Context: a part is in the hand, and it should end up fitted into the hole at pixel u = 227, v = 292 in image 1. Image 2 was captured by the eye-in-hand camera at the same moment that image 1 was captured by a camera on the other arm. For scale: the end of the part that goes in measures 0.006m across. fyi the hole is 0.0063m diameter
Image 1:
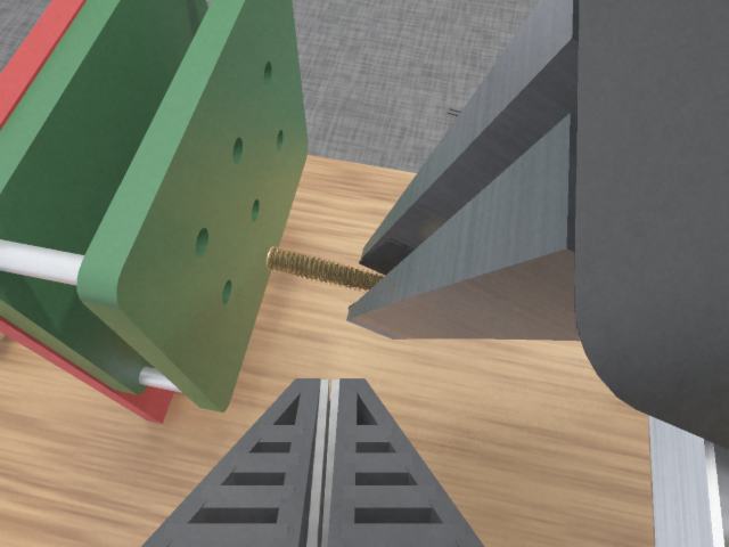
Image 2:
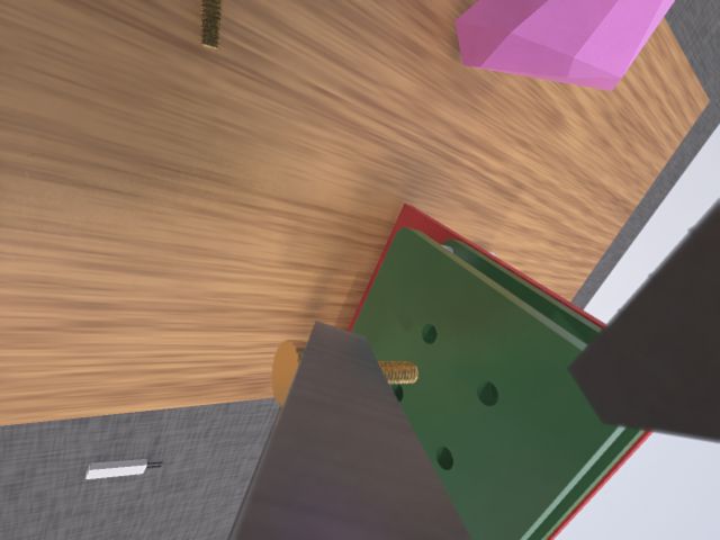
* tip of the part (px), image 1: (269, 257)
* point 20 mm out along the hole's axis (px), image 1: (305, 307)
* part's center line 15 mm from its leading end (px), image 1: (329, 272)
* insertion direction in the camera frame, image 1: [-0.98, -0.18, 0.07]
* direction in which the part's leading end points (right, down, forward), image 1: [-0.97, -0.23, 0.06]
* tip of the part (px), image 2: (411, 372)
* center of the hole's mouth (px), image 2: (429, 334)
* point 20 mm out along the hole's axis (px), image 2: (380, 333)
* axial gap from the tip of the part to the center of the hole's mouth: 9.9 mm
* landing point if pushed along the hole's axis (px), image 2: (434, 370)
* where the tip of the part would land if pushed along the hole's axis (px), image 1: (229, 250)
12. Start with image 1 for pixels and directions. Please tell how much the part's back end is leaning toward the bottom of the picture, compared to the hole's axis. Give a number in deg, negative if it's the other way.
3
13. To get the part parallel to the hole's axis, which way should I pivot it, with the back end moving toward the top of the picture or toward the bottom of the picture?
up
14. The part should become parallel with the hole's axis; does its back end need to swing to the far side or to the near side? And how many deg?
1° to the near side
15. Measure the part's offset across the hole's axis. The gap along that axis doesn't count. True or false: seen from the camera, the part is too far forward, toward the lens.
True
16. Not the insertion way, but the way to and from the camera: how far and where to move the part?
4.4 mm farther from the camera
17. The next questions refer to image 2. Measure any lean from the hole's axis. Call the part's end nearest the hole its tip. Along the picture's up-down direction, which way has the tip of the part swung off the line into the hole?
Downward
